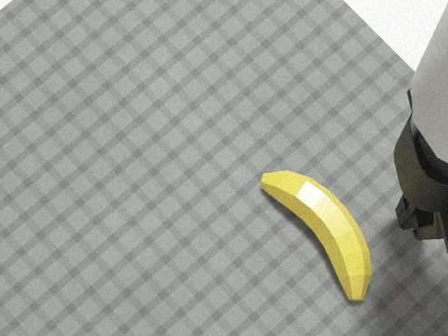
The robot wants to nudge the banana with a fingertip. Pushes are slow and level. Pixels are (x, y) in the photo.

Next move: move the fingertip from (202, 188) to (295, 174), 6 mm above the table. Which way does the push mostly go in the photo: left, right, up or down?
right

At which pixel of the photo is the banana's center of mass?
(325, 224)

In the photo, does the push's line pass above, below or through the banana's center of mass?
Above it

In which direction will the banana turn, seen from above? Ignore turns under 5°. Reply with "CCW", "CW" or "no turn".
CW
